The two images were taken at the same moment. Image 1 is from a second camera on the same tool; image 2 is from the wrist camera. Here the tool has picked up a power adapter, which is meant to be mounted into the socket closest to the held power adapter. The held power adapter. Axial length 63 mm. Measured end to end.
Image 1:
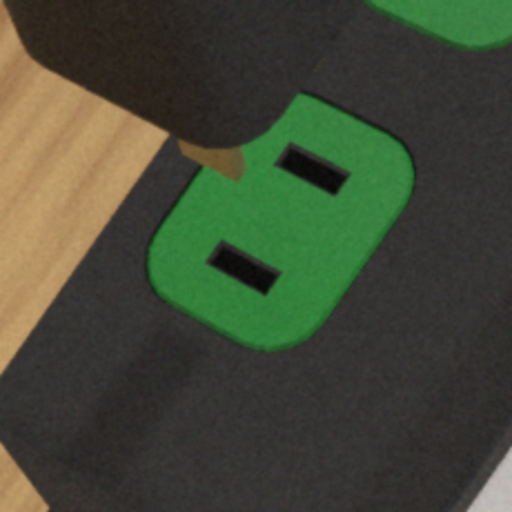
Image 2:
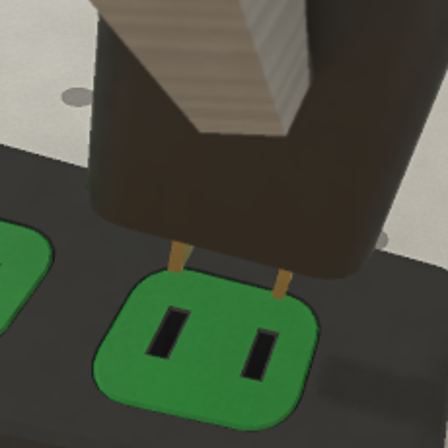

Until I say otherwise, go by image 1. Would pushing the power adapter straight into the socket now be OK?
Yes. It's lined up and straight, so guide it straight in.
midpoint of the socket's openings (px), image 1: (277, 218)
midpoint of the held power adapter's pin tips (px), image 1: (254, 108)
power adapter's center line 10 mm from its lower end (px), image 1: (237, 28)
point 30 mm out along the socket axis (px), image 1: (231, 2)
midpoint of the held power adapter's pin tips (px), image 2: (234, 267)
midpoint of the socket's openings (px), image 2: (215, 343)
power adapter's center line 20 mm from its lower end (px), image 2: (262, 157)
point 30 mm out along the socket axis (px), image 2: (251, 199)
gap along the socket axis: 17.0 mm
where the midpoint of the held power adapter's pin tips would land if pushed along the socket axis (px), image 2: (215, 343)
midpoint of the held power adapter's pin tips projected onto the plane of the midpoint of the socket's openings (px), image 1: (277, 218)
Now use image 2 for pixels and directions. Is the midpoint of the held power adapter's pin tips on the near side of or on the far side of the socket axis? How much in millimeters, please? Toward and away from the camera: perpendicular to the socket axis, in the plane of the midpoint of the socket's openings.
0.0 mm
